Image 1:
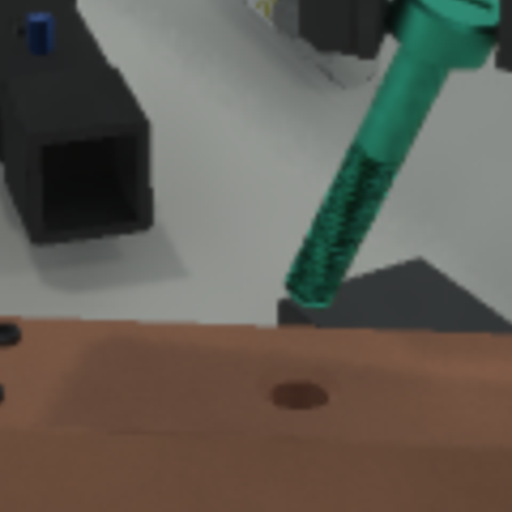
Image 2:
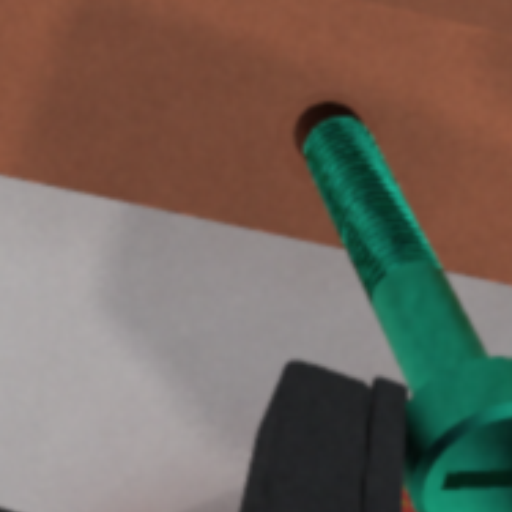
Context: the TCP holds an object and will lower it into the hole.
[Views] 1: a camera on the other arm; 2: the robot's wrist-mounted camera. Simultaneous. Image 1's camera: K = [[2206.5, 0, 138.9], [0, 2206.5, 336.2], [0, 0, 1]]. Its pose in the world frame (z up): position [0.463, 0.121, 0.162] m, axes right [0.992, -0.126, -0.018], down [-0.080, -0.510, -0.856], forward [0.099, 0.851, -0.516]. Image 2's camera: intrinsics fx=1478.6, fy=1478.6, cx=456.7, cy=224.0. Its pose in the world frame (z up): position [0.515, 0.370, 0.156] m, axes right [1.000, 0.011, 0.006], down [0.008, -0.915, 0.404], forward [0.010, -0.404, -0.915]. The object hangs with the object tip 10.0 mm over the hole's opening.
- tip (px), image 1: [307, 291]
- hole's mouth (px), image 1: [298, 386]
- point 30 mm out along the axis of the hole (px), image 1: [303, 141]
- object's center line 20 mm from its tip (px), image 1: [378, 150]
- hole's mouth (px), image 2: [329, 141]
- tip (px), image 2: [337, 146]
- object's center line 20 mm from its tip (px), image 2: [408, 289]
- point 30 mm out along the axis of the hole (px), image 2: [298, 290]
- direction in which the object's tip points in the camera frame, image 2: [-0.32, -0.56, 0.77]
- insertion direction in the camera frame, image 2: [-0.01, -0.40, 0.91]
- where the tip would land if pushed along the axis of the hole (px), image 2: [345, 106]
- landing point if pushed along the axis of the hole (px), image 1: [305, 369]
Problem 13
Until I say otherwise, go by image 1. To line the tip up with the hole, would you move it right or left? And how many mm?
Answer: 1 mm left
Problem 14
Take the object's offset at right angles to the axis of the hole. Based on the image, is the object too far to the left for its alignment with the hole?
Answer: No
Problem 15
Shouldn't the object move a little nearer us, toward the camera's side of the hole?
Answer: Yes
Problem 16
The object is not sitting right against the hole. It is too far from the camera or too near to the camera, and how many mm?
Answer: Too far from the camera, by 4 mm.
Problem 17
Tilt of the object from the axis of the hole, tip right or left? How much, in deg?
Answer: 20.3° left
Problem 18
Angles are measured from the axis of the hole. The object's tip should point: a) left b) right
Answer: b
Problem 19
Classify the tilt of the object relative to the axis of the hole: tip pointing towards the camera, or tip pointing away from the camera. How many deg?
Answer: 7.9° away
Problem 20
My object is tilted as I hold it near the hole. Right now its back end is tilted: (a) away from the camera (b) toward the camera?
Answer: b
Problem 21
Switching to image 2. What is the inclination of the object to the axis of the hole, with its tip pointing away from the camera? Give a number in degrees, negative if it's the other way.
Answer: -7.9
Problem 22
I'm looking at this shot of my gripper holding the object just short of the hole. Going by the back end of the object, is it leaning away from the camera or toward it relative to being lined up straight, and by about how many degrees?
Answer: Away from the camera, 7.9°
